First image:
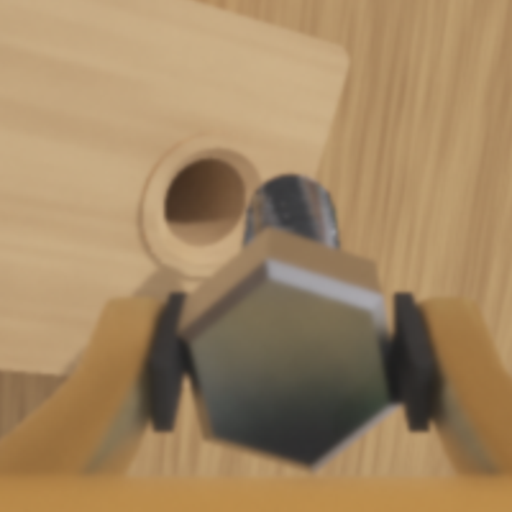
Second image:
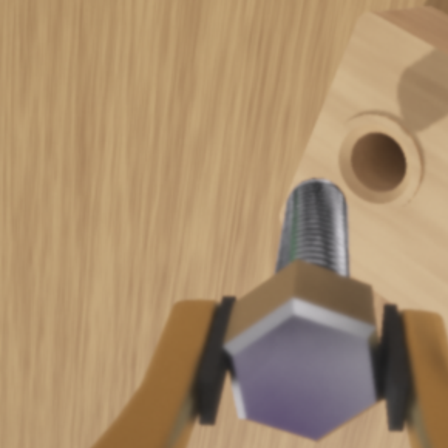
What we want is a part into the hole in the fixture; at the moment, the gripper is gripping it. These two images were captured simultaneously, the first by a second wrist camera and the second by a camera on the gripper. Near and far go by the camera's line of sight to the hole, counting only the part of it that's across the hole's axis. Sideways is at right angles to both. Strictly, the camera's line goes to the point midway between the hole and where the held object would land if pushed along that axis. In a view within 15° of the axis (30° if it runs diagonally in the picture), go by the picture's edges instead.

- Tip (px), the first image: (291, 215)
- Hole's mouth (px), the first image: (211, 206)
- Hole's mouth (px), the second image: (374, 164)

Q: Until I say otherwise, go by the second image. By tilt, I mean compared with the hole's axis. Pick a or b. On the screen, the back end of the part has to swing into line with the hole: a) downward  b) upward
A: b

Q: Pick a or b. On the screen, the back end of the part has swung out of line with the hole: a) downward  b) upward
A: a
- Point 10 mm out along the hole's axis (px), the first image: (243, 226)
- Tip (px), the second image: (317, 205)
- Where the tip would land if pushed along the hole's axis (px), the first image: (224, 178)
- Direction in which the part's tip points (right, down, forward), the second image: [-0.05, -0.33, 0.94]
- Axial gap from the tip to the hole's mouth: 19.2 mm
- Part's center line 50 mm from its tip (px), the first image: (291, 366)

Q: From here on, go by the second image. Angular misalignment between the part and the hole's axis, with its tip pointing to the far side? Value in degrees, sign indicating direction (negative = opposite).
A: +23

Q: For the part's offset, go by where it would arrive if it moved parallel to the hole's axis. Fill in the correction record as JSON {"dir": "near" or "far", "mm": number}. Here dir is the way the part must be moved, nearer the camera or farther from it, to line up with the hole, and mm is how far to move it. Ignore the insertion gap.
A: {"dir": "near", "mm": 4.2}
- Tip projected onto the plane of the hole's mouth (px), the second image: (363, 179)
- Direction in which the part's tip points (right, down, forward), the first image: [0.00, -0.33, 0.94]

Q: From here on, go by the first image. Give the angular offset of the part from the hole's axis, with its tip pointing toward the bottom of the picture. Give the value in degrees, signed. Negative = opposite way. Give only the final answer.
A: -15

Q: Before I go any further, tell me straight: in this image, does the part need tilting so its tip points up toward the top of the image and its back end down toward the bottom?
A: No
